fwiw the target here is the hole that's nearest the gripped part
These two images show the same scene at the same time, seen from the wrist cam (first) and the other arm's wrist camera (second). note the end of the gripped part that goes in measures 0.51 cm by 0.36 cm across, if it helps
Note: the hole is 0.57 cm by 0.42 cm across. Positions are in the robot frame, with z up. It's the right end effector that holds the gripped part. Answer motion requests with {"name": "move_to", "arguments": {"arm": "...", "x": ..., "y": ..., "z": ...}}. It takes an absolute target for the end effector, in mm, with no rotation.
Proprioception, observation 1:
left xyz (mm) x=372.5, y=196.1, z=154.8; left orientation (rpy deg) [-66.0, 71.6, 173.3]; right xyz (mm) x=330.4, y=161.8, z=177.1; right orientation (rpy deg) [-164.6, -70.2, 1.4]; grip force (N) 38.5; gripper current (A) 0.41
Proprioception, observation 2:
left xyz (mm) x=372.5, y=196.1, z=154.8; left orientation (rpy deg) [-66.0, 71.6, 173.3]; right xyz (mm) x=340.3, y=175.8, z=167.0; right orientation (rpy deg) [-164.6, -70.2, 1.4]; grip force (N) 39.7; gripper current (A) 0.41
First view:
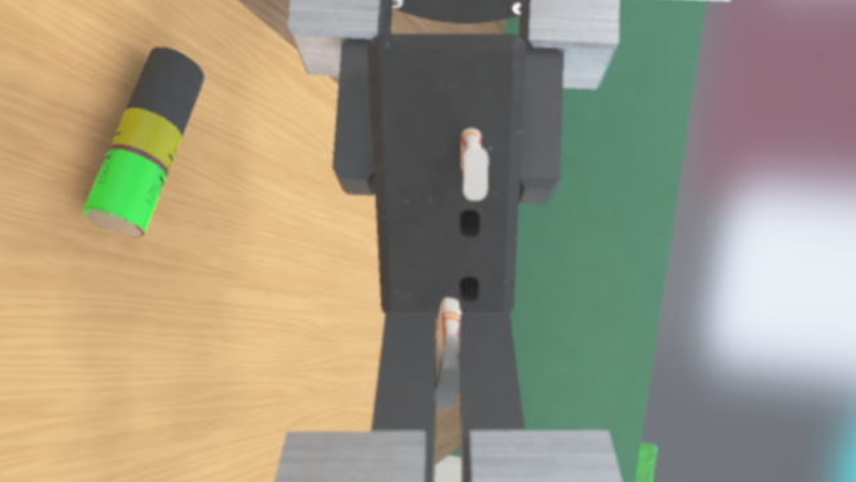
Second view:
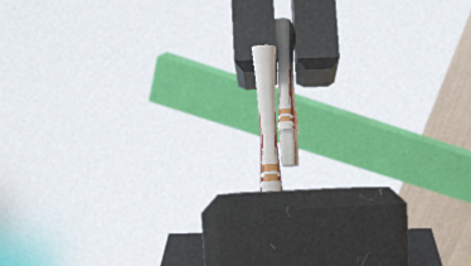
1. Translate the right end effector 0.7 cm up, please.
{"name": "move_to", "arguments": {"arm": "right", "x": 340.3, "y": 175.8, "z": 174.0}}
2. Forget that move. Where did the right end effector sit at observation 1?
x=330.4, y=161.8, z=177.1
